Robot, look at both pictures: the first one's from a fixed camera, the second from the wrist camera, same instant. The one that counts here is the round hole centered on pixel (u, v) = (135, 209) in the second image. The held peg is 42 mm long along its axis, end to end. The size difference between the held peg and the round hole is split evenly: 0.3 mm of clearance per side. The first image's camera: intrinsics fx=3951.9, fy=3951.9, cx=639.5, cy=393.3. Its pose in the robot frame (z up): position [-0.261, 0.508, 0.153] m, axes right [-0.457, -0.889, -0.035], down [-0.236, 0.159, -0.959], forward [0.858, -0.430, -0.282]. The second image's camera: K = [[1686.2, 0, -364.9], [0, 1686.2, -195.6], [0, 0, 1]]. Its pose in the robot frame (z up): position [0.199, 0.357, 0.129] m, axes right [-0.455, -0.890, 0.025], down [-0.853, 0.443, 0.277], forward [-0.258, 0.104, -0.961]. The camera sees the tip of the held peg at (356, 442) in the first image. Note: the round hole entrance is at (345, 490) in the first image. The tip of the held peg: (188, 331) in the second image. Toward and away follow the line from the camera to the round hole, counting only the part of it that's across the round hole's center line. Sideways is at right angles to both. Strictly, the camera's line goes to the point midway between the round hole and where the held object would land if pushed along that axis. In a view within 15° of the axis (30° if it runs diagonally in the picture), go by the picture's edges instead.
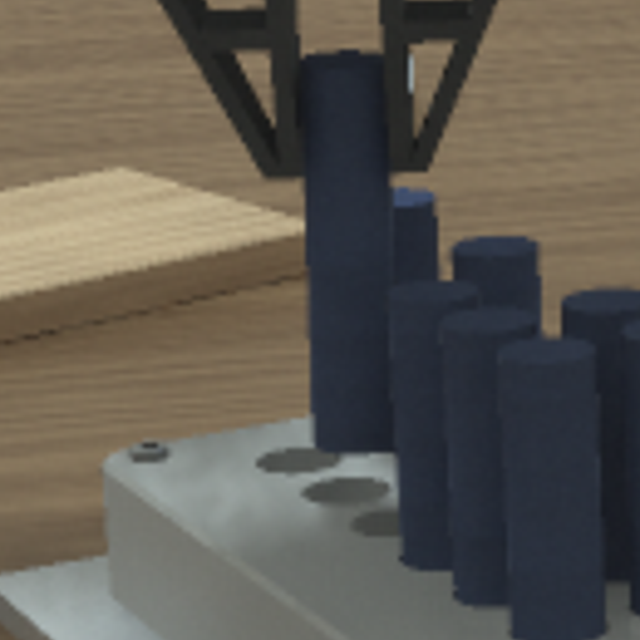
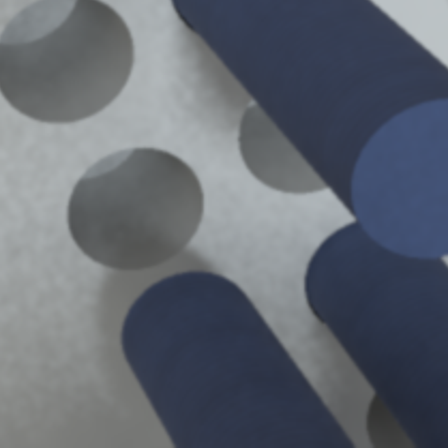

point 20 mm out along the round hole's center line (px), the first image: (335, 316)
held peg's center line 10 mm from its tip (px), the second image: (245, 421)
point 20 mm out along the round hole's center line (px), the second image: (236, 375)
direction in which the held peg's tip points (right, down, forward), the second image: [-0.05, -0.28, 0.96]
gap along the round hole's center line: 7 mm
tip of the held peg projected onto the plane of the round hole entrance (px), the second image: (154, 274)
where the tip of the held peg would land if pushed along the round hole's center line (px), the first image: (359, 505)

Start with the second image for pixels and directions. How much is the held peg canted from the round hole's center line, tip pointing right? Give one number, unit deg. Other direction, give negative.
-1.3

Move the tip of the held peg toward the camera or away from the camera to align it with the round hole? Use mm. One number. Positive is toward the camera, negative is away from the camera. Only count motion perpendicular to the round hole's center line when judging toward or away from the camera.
+6

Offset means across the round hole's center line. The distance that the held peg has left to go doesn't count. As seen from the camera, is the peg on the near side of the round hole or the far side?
far
